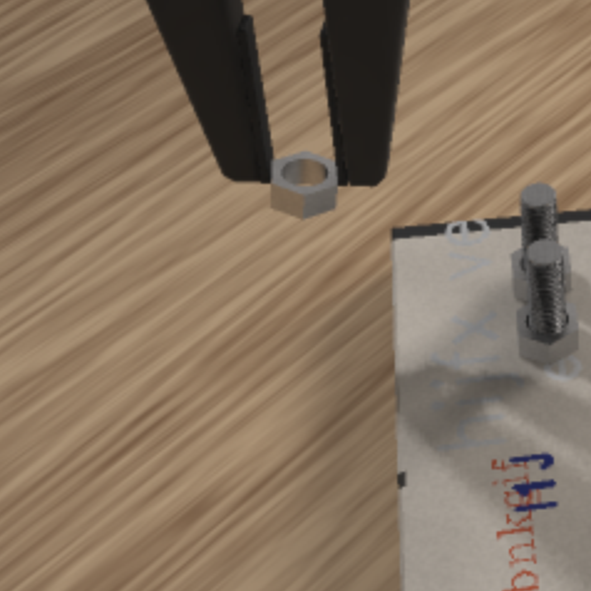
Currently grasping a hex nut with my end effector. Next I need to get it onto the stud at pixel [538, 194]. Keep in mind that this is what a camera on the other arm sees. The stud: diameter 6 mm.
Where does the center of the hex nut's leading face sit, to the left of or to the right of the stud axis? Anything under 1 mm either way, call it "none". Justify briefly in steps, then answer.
Leading end at (303, 198), stud at (538, 194)
Gap along the axis ≈ 6.4 mm
Pushed straight on, it lands at (307, 228)
Its miss has a component of 232.9 px left
Scale that way ≈ 6.49 px/mm
Offset = 232.9 / 6.49 = 35.9 mm
Answer: Left

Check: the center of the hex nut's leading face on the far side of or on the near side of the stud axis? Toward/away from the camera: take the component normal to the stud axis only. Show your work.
Leading end at (303, 198), stud at (538, 194)
Gap along the axis ≈ 6.4 mm
Pushed straight on, it lands at (307, 228)
Its miss has a component of 8.2 px to the near side
Scale that way ≈ 4.3 px/mm
Offset = 8.2 / 4.3 = 1.9 mm
Answer: Near side

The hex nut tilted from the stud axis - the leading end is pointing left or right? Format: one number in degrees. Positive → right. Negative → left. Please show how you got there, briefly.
Leading end at (303, 198)
10 mm back along its center line: (306, 147)
If it were straight, that would be at (296, 150)
The difference has a component of 10.6 px right
At about 6.95 px/mm, that's 10.6 / 6.95 = 1.5 mm
Its top leans asin(1.5 / 10) = 9° that way, so its leading end points left
Answer: -9

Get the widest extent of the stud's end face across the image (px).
36

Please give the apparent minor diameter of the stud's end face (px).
24

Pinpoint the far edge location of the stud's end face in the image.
(536, 182)
